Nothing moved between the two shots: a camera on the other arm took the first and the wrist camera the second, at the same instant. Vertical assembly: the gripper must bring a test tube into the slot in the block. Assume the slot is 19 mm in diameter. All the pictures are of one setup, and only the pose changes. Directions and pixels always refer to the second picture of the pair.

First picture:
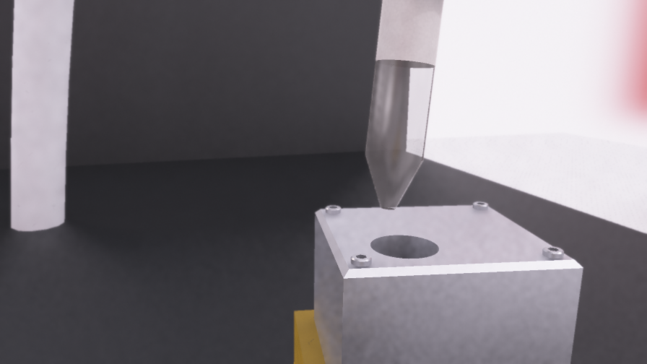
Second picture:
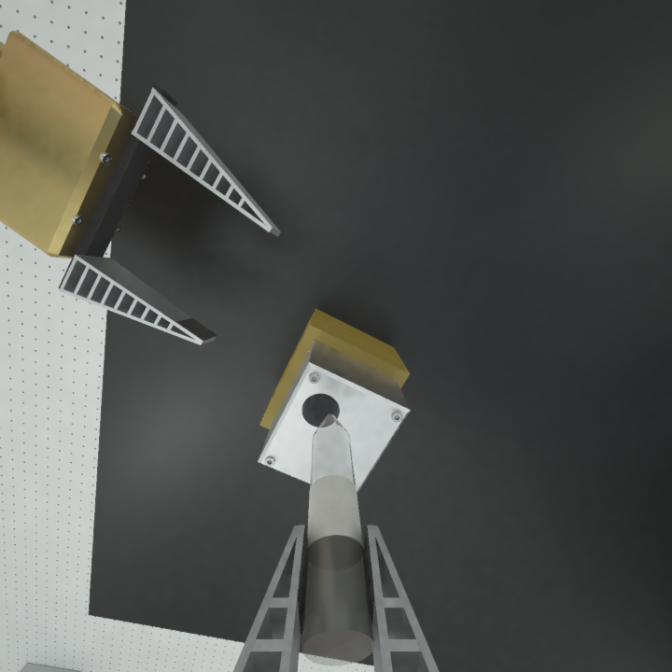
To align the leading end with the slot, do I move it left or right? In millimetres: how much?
left, 5 mm
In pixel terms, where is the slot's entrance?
[320, 410]

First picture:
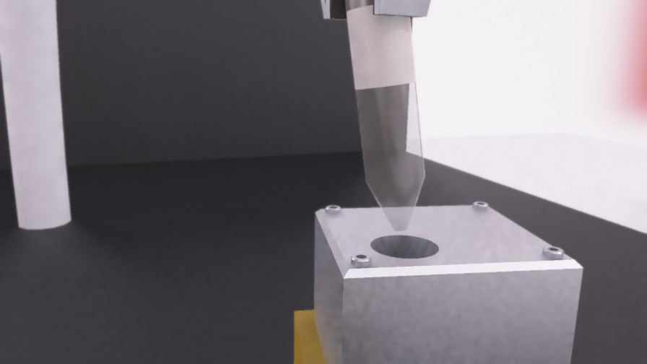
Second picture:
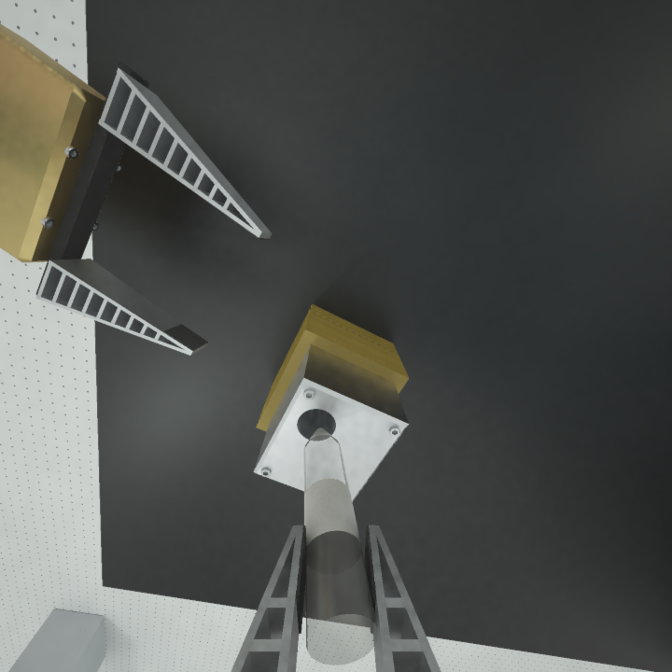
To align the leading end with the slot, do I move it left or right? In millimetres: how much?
left, 2 mm
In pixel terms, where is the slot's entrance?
[316, 425]

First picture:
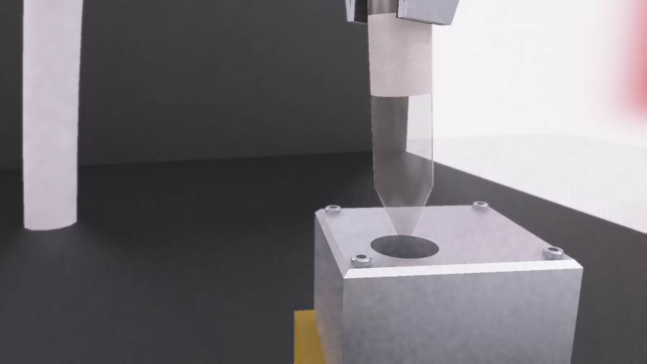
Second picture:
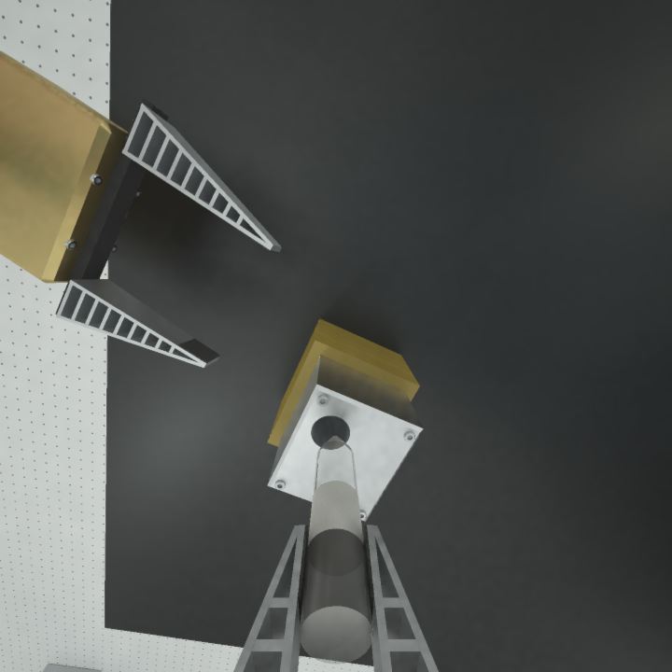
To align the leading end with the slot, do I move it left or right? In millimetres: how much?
left, 2 mm
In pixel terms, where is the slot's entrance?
[330, 432]

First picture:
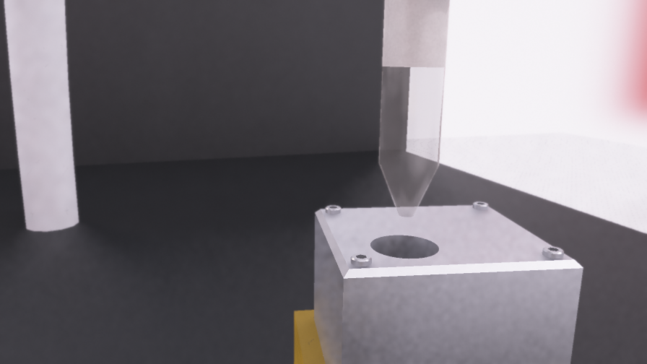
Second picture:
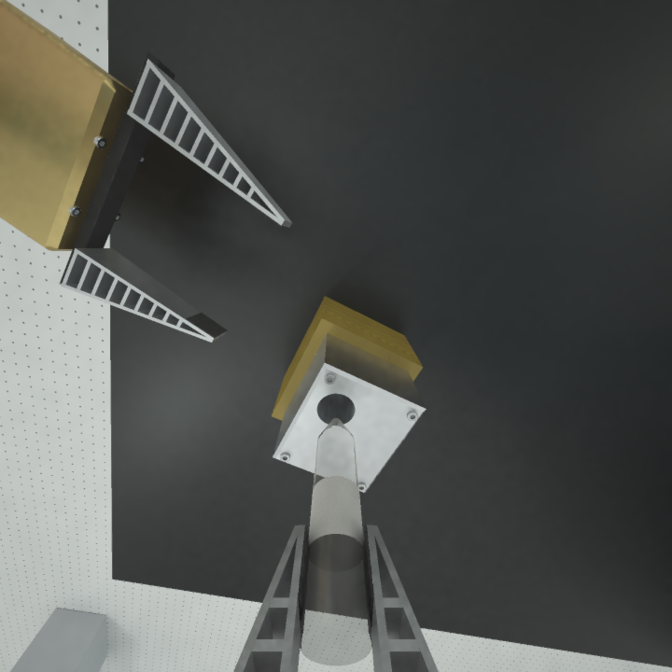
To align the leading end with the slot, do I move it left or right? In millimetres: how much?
0 mm
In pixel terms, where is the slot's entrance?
[336, 410]

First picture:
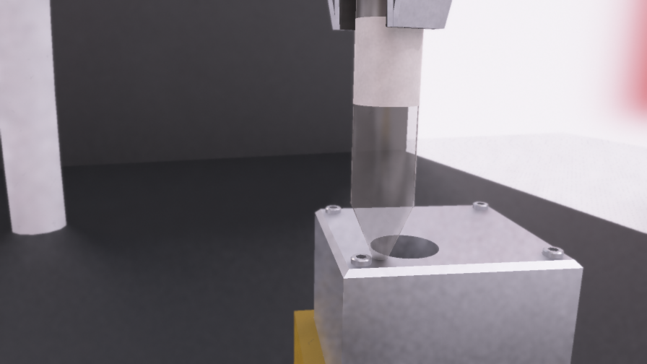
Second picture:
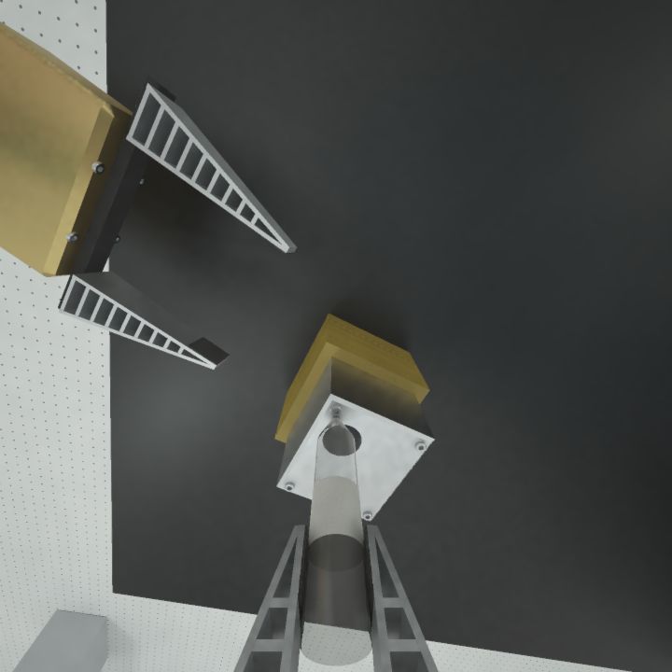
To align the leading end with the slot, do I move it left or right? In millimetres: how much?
right, 3 mm
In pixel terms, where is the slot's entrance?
[342, 440]

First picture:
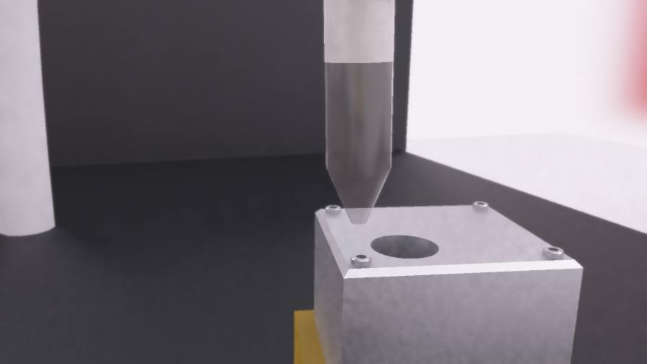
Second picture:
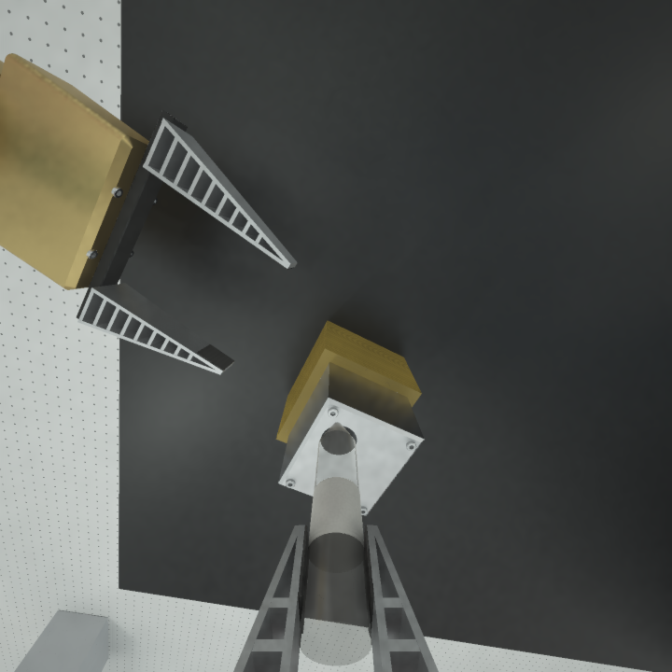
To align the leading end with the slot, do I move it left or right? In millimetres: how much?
right, 1 mm
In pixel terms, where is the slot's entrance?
[338, 440]
